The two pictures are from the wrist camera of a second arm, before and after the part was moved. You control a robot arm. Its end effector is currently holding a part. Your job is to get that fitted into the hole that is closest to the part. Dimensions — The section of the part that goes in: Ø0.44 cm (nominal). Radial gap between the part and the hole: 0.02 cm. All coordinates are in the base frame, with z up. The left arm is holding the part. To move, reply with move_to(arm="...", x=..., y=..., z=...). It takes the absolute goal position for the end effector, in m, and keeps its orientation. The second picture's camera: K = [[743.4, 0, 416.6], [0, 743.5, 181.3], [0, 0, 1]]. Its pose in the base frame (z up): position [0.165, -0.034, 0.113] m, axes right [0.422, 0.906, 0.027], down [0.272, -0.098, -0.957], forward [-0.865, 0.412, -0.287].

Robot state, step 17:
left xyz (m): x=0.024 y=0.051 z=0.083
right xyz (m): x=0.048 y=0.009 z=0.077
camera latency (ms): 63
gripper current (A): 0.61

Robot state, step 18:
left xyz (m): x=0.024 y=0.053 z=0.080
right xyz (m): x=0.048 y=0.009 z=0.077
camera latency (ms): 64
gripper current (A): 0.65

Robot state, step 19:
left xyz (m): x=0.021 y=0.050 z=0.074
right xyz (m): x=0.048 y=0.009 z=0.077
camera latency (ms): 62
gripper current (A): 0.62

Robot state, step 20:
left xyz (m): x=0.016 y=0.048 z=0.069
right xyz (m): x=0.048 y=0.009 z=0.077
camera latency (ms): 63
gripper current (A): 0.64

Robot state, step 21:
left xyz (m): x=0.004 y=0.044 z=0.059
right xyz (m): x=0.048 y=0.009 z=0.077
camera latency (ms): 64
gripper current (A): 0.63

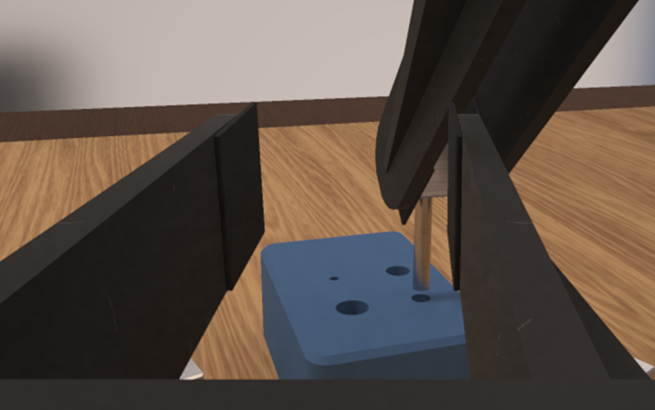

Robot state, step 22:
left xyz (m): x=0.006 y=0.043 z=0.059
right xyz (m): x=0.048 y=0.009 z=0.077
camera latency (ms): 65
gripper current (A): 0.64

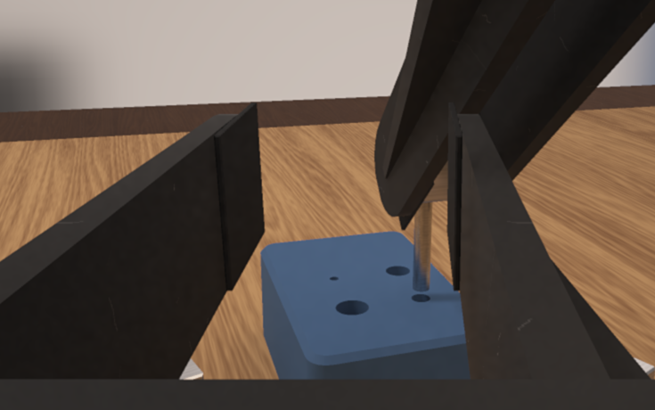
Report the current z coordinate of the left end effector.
0.059 m
